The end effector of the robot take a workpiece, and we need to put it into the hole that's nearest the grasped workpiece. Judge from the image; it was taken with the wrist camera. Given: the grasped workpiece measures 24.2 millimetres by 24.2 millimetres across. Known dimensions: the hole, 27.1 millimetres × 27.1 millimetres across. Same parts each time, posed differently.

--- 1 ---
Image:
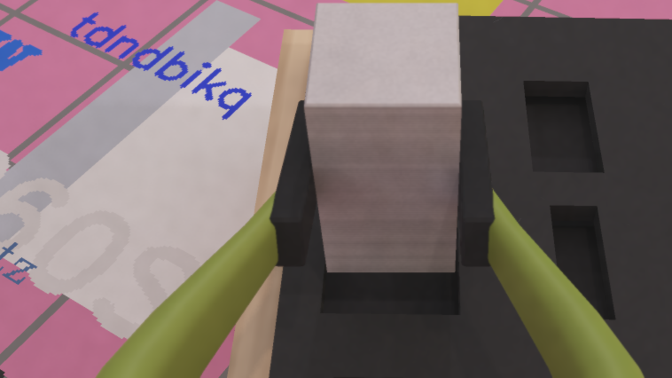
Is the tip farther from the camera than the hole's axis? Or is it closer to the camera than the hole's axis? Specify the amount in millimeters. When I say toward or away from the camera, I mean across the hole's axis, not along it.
Farther, 2.1 mm
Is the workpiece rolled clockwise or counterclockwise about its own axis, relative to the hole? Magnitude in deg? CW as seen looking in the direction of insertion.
0°
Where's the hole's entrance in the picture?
[392, 257]
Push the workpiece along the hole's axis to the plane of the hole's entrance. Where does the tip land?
[392, 248]
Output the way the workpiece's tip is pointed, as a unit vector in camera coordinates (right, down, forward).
[0.00, 0.67, 0.74]

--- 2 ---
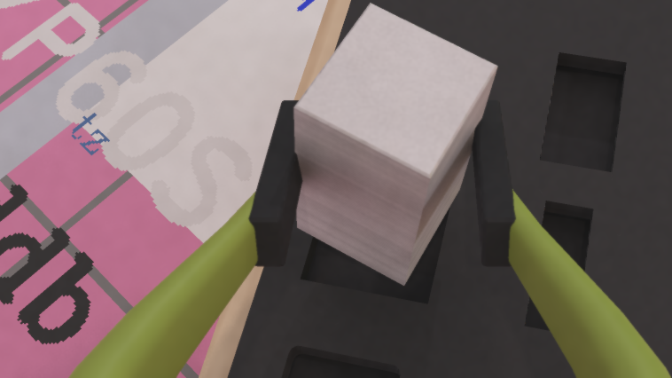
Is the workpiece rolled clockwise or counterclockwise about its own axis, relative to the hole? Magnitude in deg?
Clockwise, 15°
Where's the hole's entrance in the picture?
[379, 232]
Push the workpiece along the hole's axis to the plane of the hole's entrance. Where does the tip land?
[384, 231]
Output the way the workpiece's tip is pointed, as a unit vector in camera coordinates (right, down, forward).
[-0.11, 0.50, 0.86]

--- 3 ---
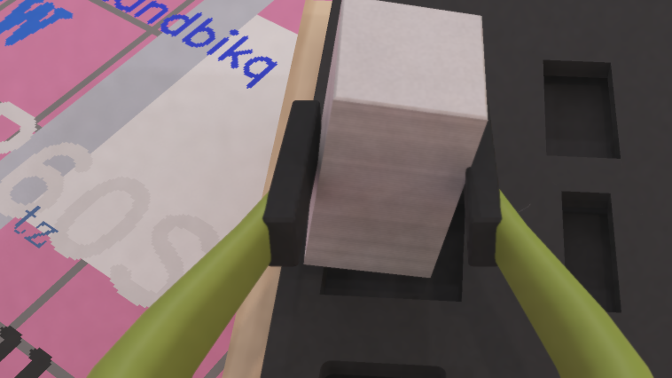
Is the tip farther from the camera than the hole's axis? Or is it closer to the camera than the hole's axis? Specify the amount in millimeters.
Farther, 2.2 mm
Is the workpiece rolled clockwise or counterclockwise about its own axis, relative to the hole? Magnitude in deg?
Counterclockwise, 3°
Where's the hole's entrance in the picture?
[396, 239]
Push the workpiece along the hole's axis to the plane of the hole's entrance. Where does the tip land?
[370, 231]
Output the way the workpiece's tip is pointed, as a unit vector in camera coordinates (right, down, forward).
[-0.19, 0.66, 0.73]

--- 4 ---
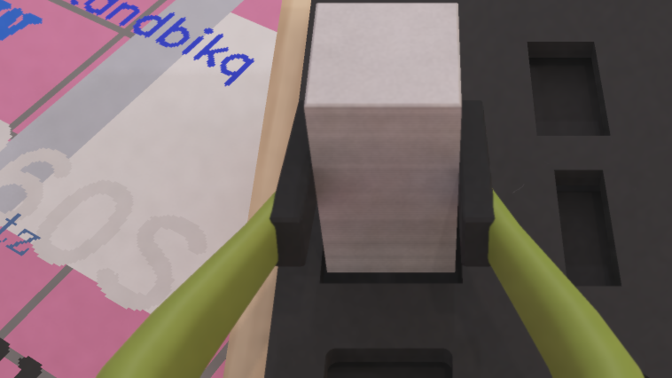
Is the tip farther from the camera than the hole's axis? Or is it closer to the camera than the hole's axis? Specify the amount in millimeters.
0.0 mm
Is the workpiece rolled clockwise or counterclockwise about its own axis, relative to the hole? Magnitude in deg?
0°
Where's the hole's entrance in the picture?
[392, 225]
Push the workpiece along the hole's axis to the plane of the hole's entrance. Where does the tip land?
[392, 225]
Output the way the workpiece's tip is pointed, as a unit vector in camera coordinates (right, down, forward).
[0.00, 0.67, 0.74]

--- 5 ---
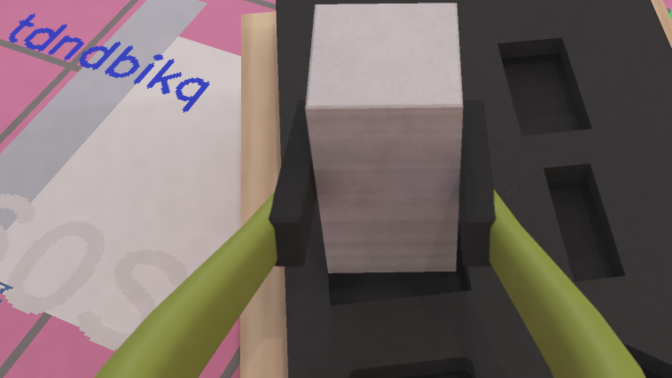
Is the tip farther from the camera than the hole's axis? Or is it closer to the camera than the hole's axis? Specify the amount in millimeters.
Farther, 2.0 mm
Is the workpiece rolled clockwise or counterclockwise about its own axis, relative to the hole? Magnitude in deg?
Clockwise, 6°
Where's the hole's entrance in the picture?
[393, 239]
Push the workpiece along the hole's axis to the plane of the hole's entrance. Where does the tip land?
[393, 231]
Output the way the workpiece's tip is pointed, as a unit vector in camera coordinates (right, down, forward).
[0.00, 0.67, 0.75]

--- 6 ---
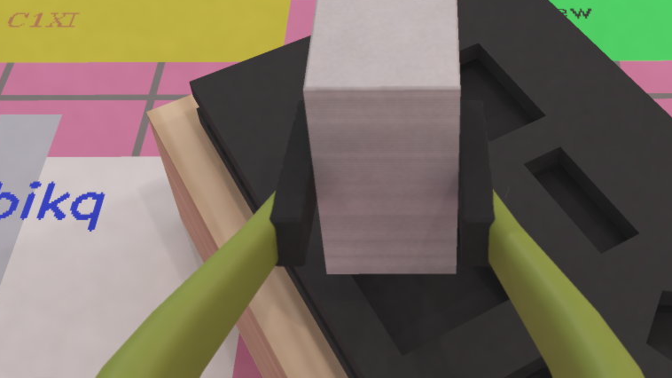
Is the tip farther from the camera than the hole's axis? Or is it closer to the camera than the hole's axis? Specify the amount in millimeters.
Farther, 3.2 mm
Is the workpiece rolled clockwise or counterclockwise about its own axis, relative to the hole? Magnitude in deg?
Clockwise, 30°
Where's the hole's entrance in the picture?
[427, 273]
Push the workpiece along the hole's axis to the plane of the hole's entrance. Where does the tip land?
[395, 261]
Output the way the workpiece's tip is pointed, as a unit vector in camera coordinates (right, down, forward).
[0.01, 0.73, 0.69]

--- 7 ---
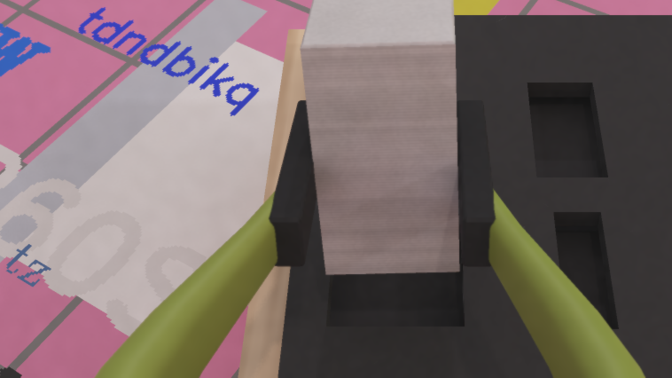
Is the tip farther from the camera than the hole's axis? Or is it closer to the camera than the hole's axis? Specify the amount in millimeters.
Closer, 2.1 mm
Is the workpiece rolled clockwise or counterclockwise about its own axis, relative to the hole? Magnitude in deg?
0°
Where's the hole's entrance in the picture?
[396, 267]
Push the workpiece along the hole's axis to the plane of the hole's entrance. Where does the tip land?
[396, 276]
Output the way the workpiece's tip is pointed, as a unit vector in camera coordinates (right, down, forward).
[0.03, 0.85, 0.52]

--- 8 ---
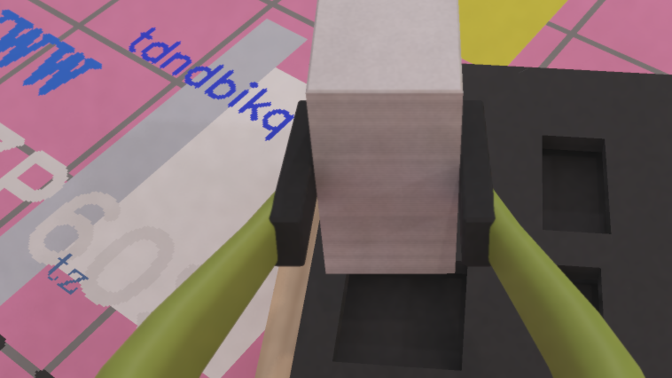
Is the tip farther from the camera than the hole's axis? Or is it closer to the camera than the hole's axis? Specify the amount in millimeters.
Farther, 1.7 mm
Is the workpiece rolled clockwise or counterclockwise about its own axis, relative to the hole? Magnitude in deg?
Counterclockwise, 5°
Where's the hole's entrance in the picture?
[402, 309]
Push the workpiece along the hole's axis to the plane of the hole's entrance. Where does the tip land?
[395, 303]
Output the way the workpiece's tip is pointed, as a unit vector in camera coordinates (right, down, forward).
[-0.01, 0.72, 0.70]
